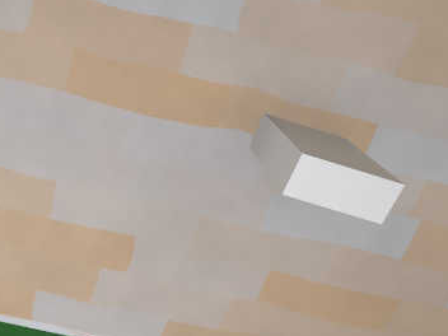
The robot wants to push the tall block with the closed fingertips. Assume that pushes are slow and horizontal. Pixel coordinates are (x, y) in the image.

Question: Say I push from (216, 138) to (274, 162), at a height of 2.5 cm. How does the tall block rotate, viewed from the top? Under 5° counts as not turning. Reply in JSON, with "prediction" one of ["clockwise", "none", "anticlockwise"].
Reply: {"prediction": "anticlockwise"}
